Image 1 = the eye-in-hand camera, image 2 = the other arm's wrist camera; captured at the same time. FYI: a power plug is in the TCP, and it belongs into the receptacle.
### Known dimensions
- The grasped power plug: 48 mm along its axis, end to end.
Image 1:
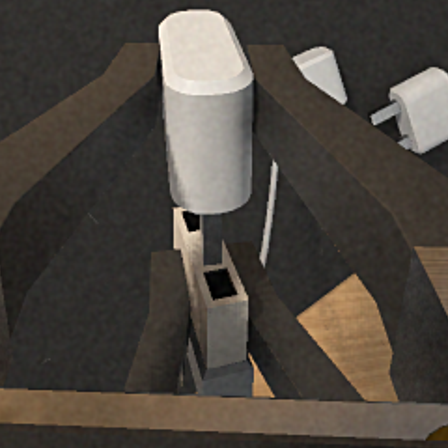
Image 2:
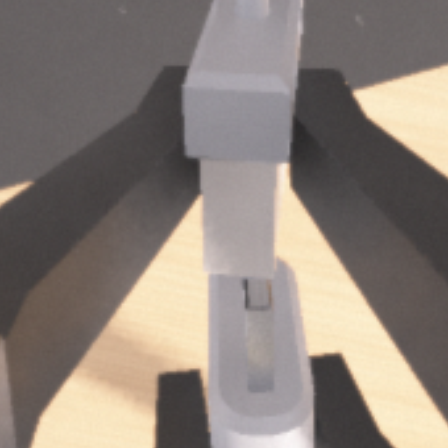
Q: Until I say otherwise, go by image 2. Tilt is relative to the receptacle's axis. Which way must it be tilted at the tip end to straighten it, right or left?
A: right
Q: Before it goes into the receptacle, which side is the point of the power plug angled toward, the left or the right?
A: It's angled toward the left.
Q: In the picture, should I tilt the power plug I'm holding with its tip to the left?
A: No
